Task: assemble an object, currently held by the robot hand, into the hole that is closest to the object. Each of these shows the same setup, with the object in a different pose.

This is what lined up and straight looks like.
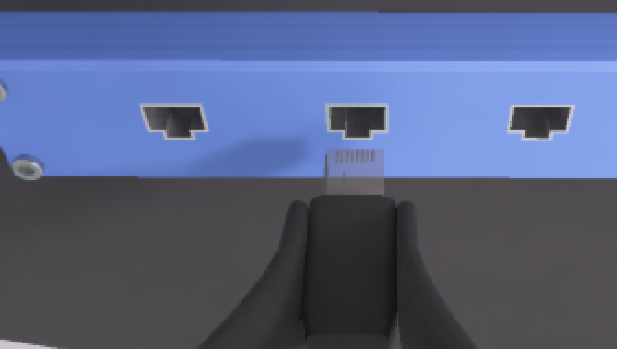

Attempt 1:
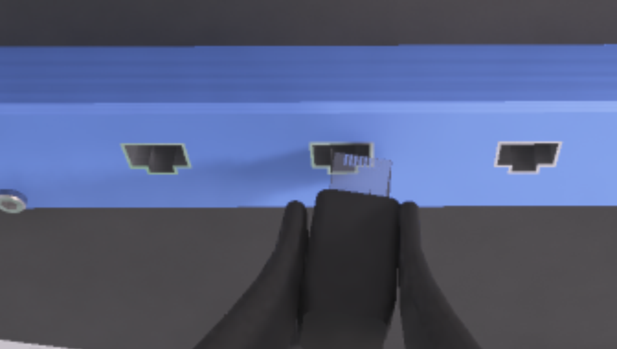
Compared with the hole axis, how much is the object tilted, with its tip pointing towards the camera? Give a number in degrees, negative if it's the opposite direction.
-13

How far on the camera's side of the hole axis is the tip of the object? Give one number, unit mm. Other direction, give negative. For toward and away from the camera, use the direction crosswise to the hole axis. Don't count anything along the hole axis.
1.4

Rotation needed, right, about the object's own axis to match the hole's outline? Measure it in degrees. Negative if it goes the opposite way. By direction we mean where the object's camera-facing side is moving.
-8

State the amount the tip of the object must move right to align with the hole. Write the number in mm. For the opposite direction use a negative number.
-4.1

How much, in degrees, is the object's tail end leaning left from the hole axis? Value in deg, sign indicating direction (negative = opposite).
4
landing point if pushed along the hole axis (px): x=361, y=151

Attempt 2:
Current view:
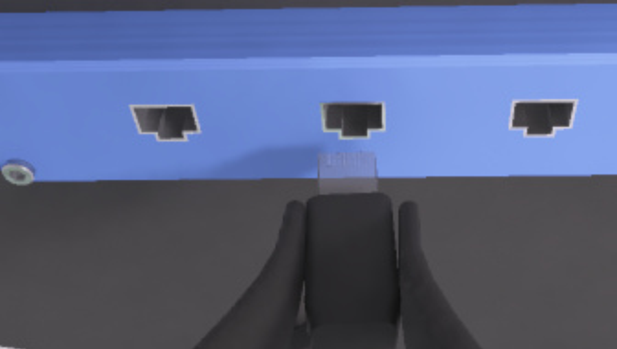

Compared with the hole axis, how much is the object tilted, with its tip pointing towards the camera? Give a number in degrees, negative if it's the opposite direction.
-5

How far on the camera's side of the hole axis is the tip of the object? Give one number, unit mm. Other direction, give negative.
-5.1

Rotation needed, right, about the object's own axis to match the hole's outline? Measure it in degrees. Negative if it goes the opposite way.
-1

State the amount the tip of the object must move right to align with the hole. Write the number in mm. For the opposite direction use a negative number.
0.8

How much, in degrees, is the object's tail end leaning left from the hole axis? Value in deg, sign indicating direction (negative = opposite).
-3
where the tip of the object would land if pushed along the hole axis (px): x=348, y=134

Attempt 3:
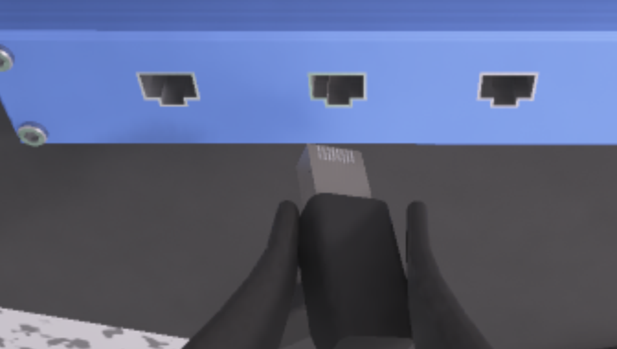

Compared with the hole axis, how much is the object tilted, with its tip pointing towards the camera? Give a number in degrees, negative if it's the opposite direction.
2

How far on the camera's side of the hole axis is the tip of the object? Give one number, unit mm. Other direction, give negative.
5.3

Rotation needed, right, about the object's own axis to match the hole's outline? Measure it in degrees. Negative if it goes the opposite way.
-24

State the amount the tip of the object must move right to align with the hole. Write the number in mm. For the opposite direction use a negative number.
1.0

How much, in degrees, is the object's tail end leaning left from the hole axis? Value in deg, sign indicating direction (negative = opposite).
-12
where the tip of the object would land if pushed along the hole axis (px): x=334, y=68
